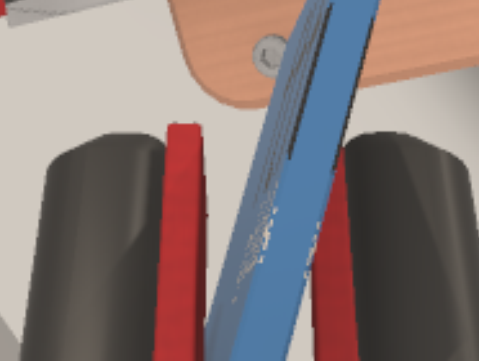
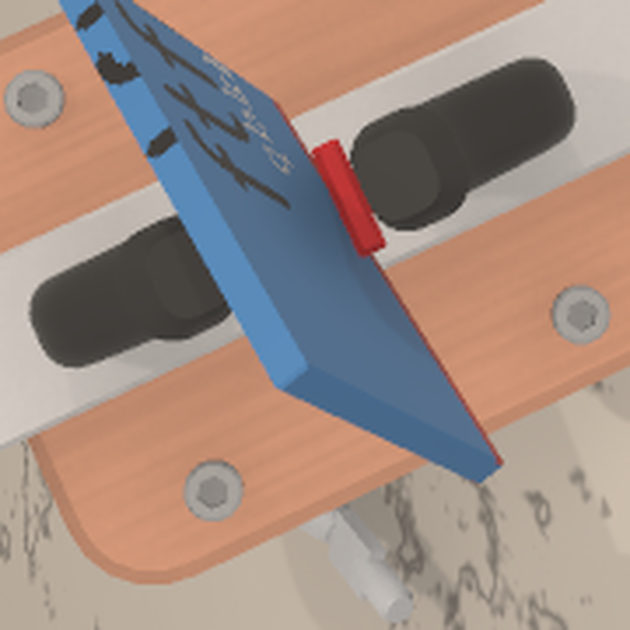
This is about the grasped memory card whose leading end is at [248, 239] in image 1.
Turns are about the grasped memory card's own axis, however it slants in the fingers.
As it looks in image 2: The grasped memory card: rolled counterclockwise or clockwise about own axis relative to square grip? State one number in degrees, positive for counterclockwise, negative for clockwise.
17.4
